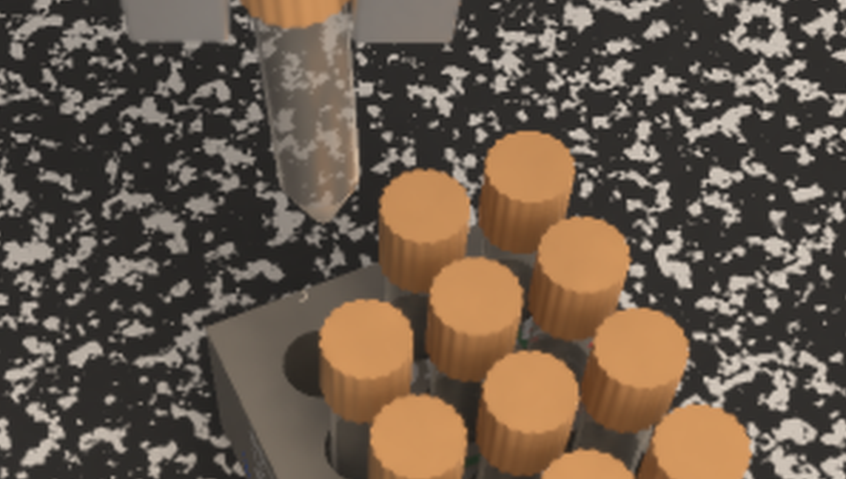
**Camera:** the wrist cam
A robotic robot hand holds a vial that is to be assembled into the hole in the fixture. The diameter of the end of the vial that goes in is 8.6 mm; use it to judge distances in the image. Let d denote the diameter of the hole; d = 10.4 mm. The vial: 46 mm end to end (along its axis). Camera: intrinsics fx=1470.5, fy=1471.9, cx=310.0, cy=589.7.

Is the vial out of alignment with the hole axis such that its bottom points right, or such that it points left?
Right

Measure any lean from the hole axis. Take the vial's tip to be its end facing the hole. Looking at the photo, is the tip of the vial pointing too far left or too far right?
It's pointing too far right.

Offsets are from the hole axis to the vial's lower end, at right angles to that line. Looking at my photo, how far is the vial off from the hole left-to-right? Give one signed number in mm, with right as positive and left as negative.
+0.8 mm

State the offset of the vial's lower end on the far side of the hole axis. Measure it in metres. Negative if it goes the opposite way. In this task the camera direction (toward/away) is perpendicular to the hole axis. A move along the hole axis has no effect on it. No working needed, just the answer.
-0.0030

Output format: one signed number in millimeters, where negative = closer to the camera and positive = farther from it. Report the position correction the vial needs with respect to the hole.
3.0

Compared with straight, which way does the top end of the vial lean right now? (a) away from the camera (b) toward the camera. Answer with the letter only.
b

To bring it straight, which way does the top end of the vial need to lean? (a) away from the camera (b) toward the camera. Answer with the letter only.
a
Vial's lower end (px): (323, 214)
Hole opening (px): (321, 363)
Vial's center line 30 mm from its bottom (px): (301, 25)
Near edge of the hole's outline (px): (322, 397)
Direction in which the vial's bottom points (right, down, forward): [0.08, 0.33, 0.94]
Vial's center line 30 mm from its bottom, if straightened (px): (318, 9)
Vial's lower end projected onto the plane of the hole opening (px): (328, 382)
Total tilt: 4°
